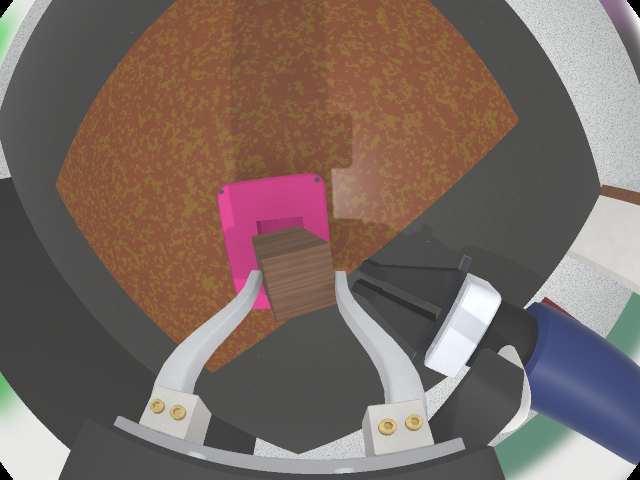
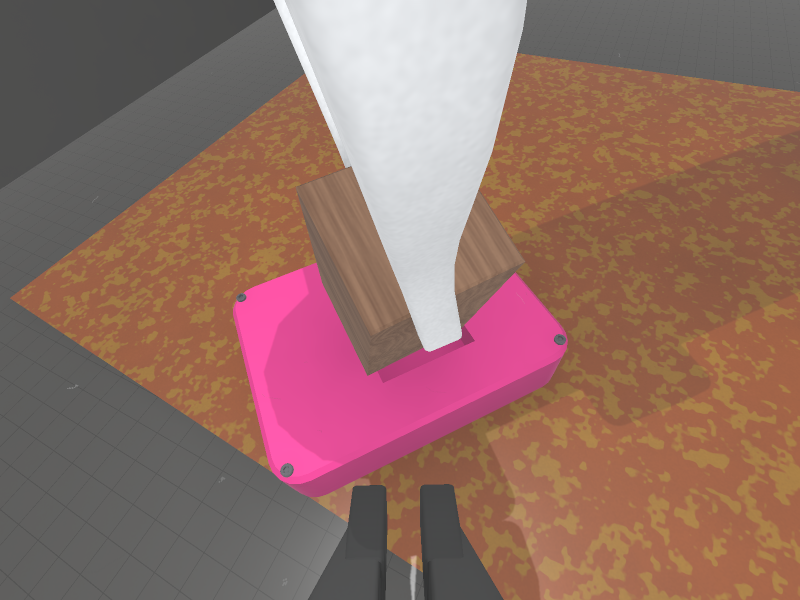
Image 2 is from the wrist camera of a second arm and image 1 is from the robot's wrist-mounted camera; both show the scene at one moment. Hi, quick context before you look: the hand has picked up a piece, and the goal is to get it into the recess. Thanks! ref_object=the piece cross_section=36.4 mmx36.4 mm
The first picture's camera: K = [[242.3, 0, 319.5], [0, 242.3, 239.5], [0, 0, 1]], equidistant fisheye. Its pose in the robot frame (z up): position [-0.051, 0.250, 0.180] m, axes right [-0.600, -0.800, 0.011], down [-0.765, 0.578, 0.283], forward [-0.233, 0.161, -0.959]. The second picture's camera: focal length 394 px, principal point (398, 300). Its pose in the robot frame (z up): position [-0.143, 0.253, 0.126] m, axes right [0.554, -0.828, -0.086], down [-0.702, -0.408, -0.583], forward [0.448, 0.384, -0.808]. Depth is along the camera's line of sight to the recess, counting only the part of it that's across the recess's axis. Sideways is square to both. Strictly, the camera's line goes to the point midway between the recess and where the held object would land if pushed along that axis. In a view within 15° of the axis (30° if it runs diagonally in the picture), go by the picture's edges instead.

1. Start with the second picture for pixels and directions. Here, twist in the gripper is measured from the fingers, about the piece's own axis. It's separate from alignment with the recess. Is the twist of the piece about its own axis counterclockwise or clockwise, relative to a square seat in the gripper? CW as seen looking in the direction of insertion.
counterclockwise

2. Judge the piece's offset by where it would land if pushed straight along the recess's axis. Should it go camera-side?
No.

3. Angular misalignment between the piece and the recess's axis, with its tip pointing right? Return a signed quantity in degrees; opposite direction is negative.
-7.4

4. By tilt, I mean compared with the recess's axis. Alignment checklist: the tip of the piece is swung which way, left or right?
left

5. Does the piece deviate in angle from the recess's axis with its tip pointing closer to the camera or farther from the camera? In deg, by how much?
18.8° farther

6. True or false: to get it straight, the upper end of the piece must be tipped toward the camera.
False

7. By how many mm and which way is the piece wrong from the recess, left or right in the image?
5.3 mm left

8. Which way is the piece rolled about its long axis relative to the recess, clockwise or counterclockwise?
counterclockwise

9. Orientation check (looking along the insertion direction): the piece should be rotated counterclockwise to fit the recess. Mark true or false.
False
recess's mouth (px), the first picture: (282, 241)
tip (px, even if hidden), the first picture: (280, 254)
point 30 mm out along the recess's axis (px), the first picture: (275, 254)
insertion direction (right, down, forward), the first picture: [-0.01, -0.28, 0.96]
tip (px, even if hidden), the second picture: (391, 306)
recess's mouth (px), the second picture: (408, 323)
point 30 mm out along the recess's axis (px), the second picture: (401, 273)
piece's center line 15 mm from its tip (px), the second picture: (394, 292)
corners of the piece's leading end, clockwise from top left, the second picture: (324, 284), (411, 246), (457, 328), (368, 373)
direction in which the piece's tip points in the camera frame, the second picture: [-0.09, 0.31, 0.95]
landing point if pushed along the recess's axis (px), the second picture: (395, 328)
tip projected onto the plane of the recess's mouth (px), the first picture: (282, 248)

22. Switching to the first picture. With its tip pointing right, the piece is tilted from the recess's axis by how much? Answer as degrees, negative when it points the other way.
-16.3
